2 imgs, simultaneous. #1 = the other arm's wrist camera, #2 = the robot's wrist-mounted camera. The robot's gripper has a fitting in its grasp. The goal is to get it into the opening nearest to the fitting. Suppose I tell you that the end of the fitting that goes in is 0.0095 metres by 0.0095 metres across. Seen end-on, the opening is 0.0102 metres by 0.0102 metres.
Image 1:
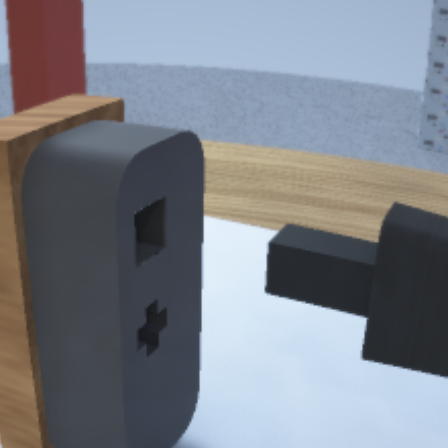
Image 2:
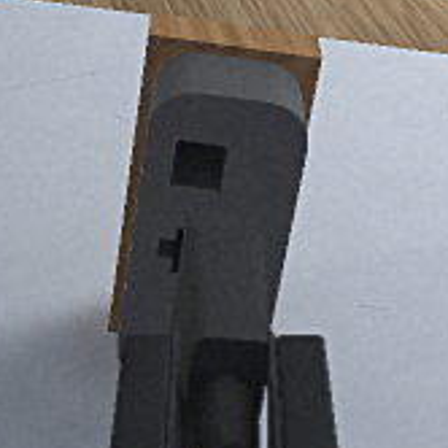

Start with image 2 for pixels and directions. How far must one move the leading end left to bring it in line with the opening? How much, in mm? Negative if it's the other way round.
2
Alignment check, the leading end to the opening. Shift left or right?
Left
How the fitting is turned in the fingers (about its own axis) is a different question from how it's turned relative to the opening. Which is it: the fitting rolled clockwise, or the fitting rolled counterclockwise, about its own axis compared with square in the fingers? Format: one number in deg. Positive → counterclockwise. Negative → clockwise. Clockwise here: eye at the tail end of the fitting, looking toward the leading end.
-8
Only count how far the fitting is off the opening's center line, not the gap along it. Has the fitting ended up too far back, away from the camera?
Yes
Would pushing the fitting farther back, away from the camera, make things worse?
Yes
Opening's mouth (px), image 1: (150, 231)
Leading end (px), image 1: (275, 257)
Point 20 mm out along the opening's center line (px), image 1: (253, 254)
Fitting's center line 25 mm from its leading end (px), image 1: (418, 291)
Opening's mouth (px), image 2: (198, 166)
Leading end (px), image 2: (209, 232)
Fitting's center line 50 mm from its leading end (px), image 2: (226, 417)
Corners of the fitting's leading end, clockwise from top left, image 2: (188, 209), (237, 213), (230, 255), (181, 251)
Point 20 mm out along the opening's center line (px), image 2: (197, 218)
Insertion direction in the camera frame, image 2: [-0.01, -0.42, 0.91]
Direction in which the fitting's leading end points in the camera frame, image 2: [-0.06, -0.43, 0.90]
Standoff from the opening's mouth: 23 mm
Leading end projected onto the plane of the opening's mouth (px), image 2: (210, 171)
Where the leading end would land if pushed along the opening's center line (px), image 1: (157, 231)
